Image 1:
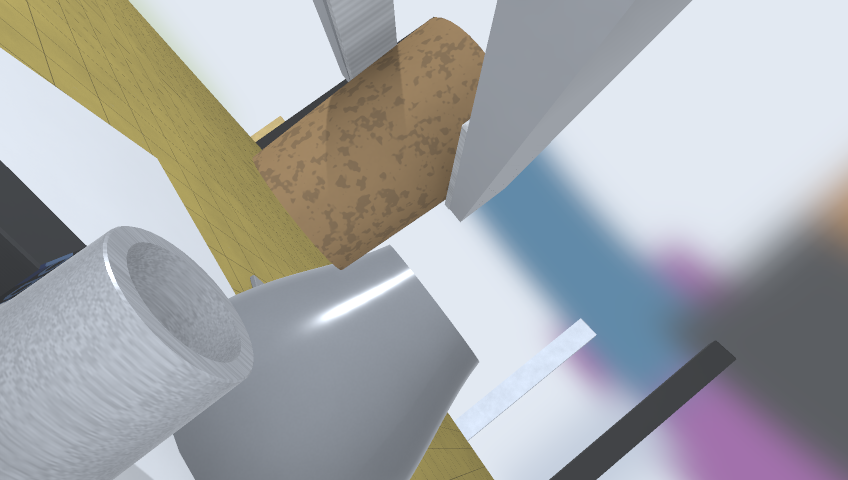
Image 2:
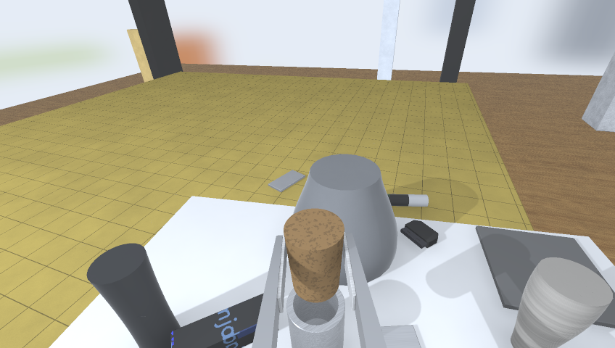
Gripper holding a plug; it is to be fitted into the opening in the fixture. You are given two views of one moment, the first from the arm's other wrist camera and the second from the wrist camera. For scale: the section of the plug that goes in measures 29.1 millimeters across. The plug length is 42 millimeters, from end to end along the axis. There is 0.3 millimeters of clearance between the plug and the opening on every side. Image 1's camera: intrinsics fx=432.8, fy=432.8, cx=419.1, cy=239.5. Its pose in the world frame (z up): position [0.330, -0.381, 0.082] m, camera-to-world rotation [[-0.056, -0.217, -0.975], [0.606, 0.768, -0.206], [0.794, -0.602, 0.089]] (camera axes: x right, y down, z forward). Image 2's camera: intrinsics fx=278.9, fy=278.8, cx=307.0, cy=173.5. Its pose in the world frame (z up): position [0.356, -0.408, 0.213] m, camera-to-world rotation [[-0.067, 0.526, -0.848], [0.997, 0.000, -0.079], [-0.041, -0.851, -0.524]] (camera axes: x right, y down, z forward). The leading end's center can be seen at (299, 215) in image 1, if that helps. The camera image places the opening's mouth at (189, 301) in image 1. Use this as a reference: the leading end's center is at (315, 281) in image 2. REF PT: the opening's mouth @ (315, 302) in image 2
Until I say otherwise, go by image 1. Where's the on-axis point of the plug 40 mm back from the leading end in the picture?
(460, 97)
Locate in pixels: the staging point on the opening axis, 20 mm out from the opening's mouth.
(271, 241)
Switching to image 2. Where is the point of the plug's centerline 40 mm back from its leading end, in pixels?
(313, 230)
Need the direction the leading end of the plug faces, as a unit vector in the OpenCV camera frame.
[0.04, 0.85, 0.52]
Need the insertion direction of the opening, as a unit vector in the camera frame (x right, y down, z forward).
[0.04, 0.85, 0.52]
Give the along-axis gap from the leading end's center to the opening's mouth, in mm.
28.2 mm
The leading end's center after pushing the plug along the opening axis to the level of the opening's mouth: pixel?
(317, 310)
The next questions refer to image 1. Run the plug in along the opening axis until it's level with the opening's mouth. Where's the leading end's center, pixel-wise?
(177, 303)
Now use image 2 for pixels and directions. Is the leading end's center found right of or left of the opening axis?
right
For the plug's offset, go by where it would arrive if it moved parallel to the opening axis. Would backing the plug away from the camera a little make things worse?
No
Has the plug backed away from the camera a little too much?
No
